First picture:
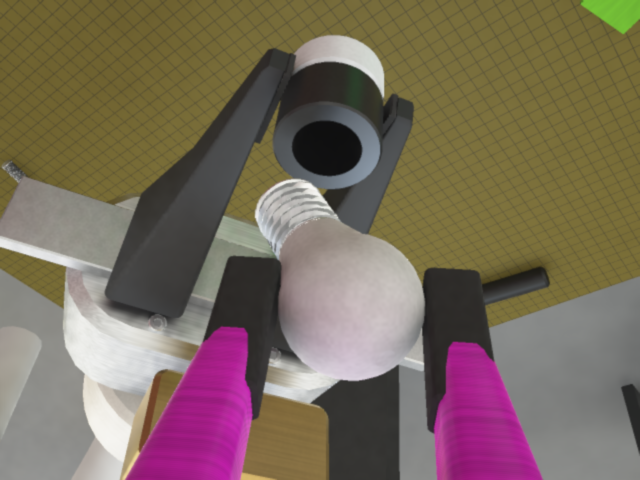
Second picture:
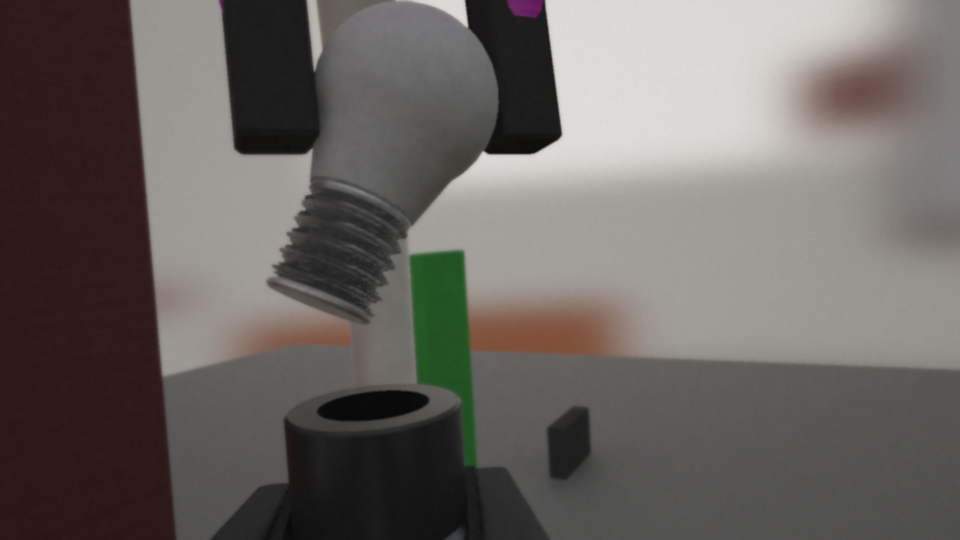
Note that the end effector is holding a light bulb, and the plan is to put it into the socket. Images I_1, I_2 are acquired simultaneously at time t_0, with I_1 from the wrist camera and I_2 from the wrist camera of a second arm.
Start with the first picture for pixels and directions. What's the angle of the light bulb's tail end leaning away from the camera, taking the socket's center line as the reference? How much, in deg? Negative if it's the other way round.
-10
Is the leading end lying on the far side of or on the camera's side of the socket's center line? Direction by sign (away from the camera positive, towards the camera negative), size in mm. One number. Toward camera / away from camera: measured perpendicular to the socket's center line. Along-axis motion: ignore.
3.6
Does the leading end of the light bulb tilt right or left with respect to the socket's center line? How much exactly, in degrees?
Left, 27°
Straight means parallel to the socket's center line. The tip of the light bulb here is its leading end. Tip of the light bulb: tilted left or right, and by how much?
Left by 27°
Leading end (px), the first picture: (286, 206)
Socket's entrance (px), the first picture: (326, 149)
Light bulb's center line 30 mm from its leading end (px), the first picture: (366, 329)
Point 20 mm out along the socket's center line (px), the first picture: (317, 229)
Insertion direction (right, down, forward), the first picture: [0.08, -0.72, 0.69]
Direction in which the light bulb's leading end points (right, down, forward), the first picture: [-0.40, -0.60, 0.69]
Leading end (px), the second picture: (318, 305)
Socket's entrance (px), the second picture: (374, 404)
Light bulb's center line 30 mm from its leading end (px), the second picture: (422, 64)
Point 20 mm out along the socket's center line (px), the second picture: (361, 228)
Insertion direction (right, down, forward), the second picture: [0.06, 1.00, 0.06]
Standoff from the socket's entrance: 12.2 mm
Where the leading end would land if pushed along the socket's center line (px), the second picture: (326, 420)
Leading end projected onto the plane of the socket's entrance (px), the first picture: (294, 160)
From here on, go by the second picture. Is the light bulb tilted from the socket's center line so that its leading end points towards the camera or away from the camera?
Towards
